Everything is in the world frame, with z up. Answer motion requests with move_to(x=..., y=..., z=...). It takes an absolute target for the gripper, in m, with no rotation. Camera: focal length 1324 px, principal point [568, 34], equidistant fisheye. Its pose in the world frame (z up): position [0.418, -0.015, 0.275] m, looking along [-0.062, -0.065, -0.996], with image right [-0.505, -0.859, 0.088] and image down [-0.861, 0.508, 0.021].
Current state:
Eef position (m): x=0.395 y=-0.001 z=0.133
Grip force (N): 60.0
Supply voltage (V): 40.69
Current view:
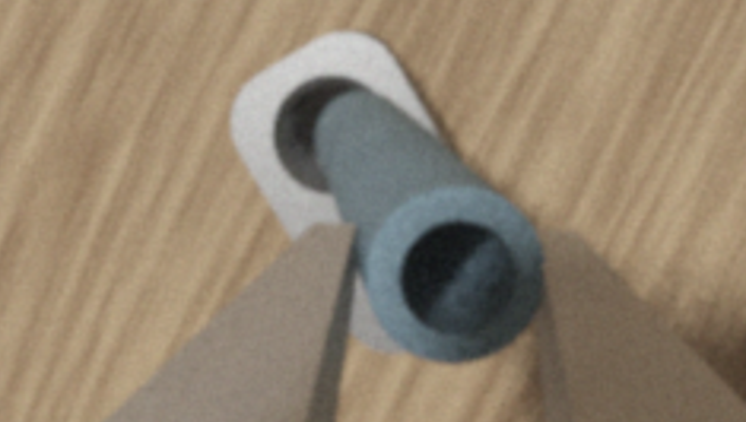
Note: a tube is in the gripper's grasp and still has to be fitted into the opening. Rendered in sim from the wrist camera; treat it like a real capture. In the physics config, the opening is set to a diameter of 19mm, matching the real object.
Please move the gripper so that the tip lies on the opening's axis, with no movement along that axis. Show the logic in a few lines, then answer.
Now at x=0.395 y=-0.001 z=0.133
Move by x=0.003 y=0.006 z=0.000
x: 0.395 + 0.003 = 0.398
y: -0.001 + 0.006 = 0.005
z: 0.133 + 0.000 = 0.133
So: move_to(x=0.398, y=0.005, z=0.133)
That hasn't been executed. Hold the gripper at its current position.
move_to(x=0.395, y=-0.001, z=0.133)
